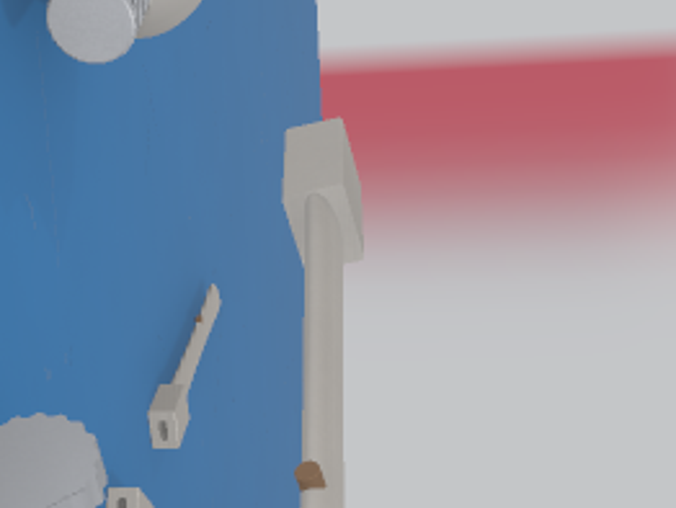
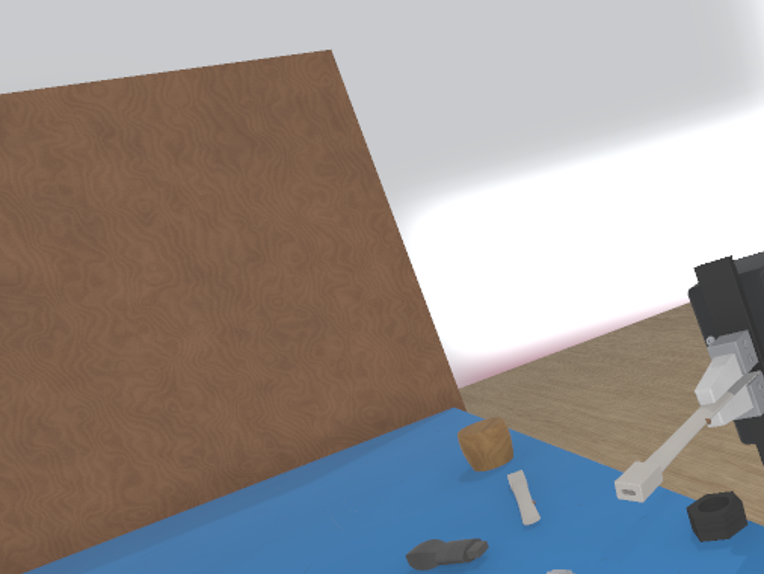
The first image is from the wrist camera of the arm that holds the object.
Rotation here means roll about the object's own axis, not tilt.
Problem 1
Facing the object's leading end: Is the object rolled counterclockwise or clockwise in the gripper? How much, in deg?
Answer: 13.9° clockwise
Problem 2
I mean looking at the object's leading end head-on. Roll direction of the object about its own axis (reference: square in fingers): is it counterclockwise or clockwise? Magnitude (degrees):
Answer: 13.9° clockwise
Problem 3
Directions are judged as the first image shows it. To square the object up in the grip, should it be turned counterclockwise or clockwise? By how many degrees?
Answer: 13.9° clockwise
